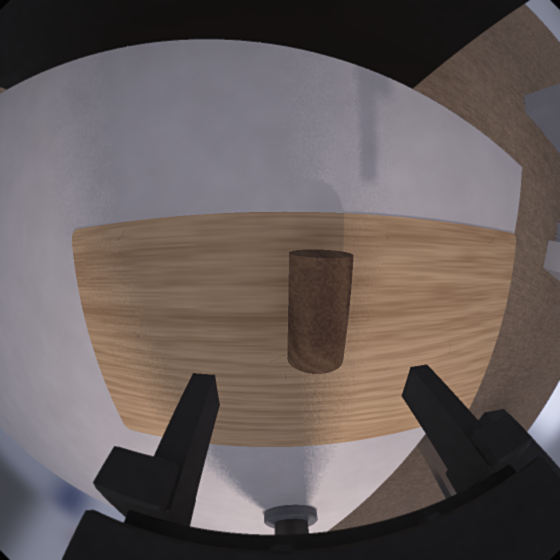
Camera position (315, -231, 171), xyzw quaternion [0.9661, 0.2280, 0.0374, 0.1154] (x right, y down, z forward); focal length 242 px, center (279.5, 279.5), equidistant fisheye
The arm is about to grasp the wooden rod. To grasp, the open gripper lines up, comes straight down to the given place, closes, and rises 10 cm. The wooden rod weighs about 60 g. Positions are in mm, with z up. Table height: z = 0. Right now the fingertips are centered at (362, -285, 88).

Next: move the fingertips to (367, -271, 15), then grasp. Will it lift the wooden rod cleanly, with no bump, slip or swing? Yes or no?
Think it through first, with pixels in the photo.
Open fingertips: (254, 308) and (373, 307)
Their height above the table: 15 mm
Way in: clear.
The fingers overlap it by 26 mm from their tips.
Width at the pads: 40 mm
Once gripped, the pads press on it head-on.
Weight: about 60 g
Center of mass: (318, 309), 1 mm horizontally from the middle of where it's gripped
The pads can hold that.
Answer: Yes

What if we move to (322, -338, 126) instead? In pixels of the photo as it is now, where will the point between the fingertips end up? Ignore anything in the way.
(176, 489)

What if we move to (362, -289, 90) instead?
(313, 398)

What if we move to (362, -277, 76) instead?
(322, 359)

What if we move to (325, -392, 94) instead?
(177, 476)
